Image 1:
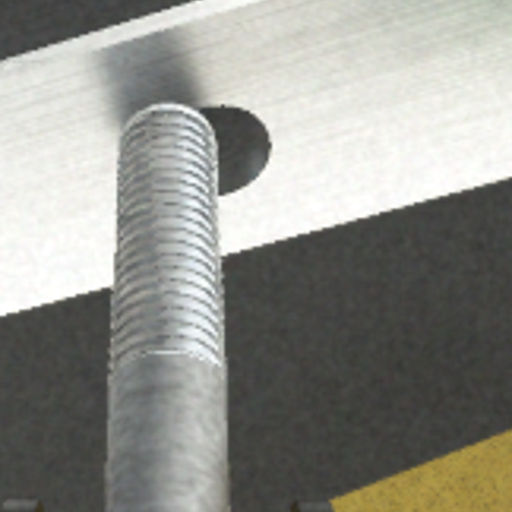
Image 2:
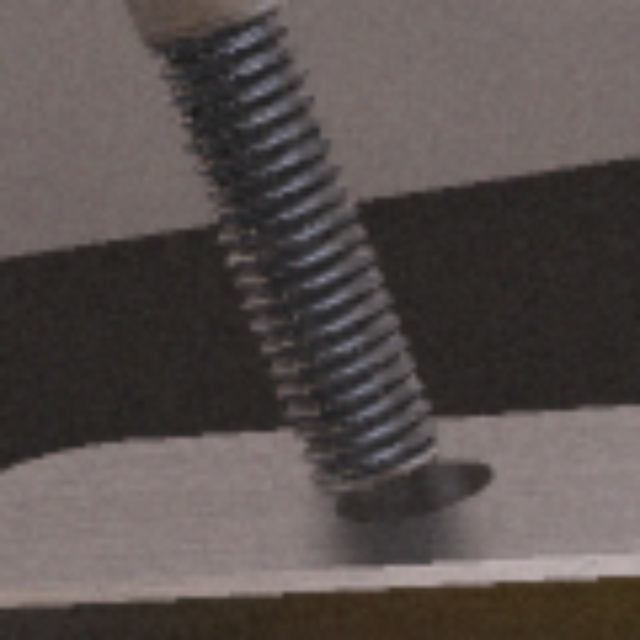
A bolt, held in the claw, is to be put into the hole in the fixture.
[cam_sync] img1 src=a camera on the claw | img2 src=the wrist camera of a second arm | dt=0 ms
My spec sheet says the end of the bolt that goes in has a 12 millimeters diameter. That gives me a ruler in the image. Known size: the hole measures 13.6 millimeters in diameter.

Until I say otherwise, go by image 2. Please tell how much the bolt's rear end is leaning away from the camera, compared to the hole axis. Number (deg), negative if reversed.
4

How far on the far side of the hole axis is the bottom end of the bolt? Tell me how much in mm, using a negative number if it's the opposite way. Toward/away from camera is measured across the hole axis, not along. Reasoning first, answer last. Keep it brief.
Image 2: tip at (380, 469), hole at (414, 490)
Image 1: tip at (167, 142), hole at (215, 152)
Let g be the gap along the axis, d the offset away from image 2's camera, and s the offset to the right in image 2
s ≈ -2.2 mm
In image 2 it looks 2.5 mm out along the axis: 0.95 g + 0.3 d = 2.5
In image 1 it looks -2.3 mm out along the axis: 0.63 g - 0.62 d - 0.46 s = -2.3
Solving: g = 0.7 mm, d = 6.1 mm
Answer: 6.1

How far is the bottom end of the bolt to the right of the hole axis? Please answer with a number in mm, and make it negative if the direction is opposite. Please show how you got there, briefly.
Tip at (380, 469), hole at (414, 490)
Gap along the axis ≈ 0.7 mm
Pushed straight in, it lands at (383, 476)
Its miss has a component of 26.6 px to the left
Scale that way ≈ 11.91 px/mm
Offset = 26.6 / 11.91 = 2.2 mm
Answer: -2.2

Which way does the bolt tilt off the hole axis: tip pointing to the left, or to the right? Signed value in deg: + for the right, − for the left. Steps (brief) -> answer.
Tip at (380, 469)
30 mm back along its center line: (251, 126)
If it were straight, that would be at (277, 123)
The difference has a component of 25.6 px to the left
At about 12.6 px/mm, that's 25.6 / 12.6 = 2.0 mm
Its rear end leans asin(2.0 / 30) = 4° that way, so its tip points to the right
Answer: 4
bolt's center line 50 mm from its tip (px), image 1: (167, 479)
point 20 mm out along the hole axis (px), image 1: (237, 267)
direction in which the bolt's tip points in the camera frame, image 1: [0.00, -0.82, 0.58]
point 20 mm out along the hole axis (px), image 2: (347, 261)
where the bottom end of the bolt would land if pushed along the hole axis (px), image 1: (166, 138)

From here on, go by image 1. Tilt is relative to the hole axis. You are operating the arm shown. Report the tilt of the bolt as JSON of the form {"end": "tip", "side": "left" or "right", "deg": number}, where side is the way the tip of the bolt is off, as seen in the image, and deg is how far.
{"end": "tip", "side": "right", "deg": 6}

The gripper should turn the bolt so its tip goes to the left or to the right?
So the tip goes to the left.
